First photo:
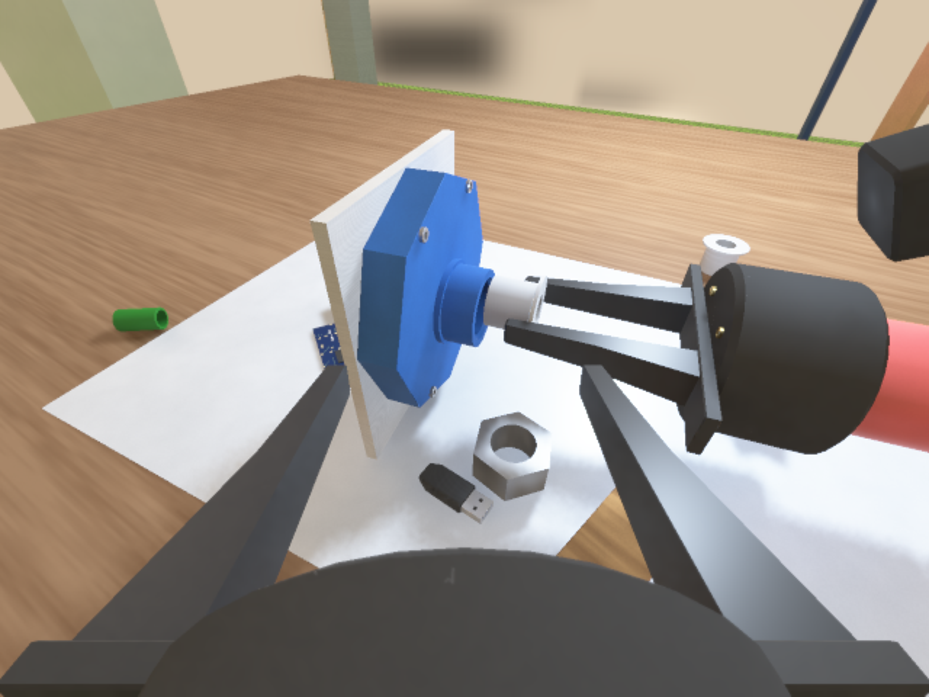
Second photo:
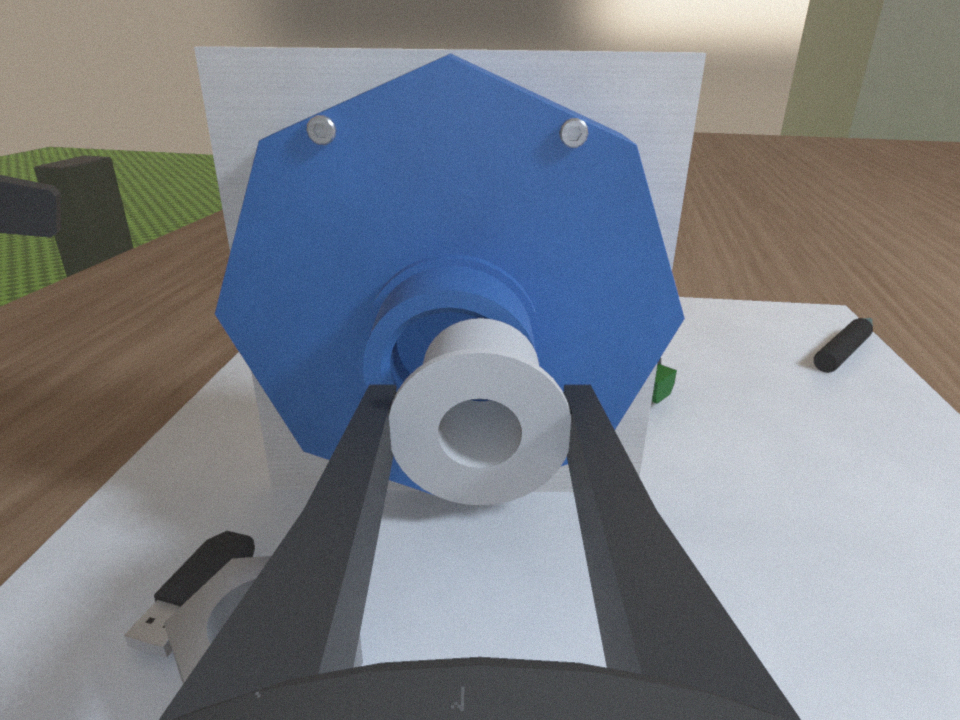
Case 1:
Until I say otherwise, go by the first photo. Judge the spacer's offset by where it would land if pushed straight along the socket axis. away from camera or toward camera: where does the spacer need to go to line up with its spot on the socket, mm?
toward camera, 5 mm
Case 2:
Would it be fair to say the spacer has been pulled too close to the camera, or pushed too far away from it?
pushed
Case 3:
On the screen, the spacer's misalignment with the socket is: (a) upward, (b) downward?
(a) upward
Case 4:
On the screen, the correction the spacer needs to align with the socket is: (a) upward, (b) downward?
(b) downward
